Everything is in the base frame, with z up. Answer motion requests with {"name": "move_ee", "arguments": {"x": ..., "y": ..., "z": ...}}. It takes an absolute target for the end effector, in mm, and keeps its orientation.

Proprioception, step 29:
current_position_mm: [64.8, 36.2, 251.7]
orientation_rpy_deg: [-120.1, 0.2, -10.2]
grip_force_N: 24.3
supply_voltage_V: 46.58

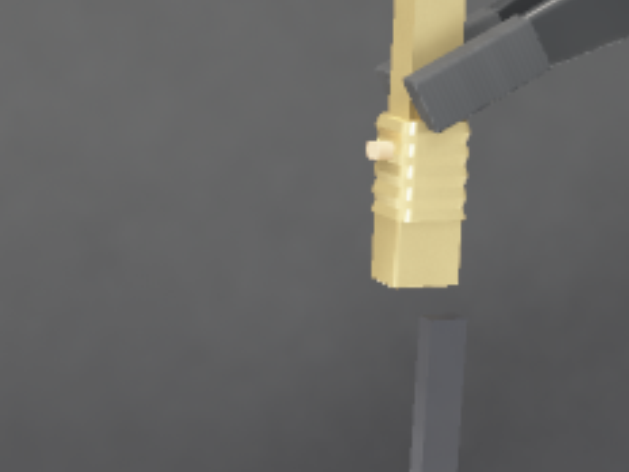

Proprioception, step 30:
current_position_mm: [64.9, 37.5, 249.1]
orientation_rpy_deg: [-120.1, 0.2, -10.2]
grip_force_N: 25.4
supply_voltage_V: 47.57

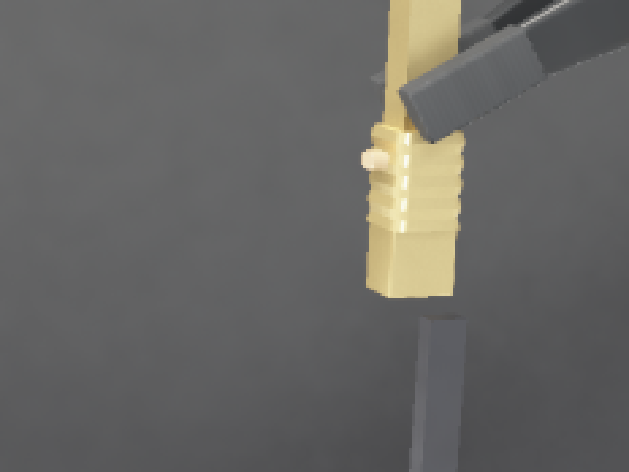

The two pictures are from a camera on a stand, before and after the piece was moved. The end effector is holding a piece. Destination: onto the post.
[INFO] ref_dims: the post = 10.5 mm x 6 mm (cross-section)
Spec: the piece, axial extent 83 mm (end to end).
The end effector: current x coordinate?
64.9 mm
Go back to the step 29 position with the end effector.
{"name": "move_ee", "arguments": {"x": 64.8, "y": 36.2, "z": 251.7}}
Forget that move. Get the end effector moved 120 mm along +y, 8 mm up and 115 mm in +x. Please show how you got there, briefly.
Now at [64.9, 37.5, 249.1]
Move by [115.0, 120.0, 8.0]
x: 64.9 + 115.0 = 179.9
y: 37.5 + 120.0 = 157.5
z: 249.1 + 8.0 = 257.1
Answer: {"name": "move_ee", "arguments": {"x": 179.9, "y": 157.5, "z": 257.1}}
